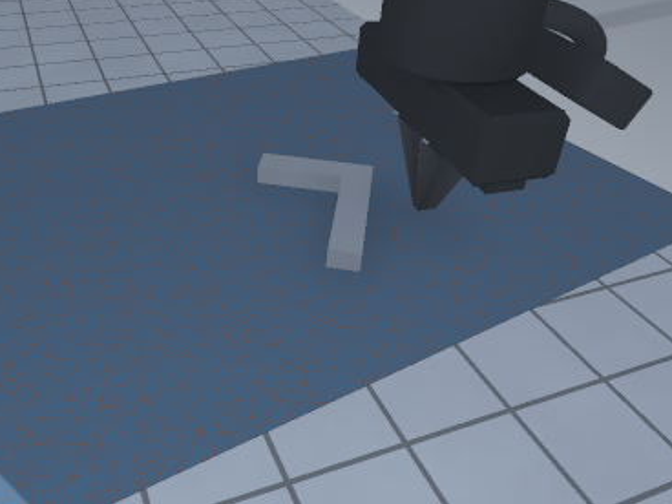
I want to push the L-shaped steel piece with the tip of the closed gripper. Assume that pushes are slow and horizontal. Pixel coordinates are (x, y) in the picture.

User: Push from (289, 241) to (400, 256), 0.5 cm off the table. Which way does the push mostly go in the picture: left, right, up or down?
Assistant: right

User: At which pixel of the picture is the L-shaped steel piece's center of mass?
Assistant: (332, 197)

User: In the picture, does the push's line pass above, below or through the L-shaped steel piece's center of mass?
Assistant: Below it

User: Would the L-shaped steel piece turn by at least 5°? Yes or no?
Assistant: Yes
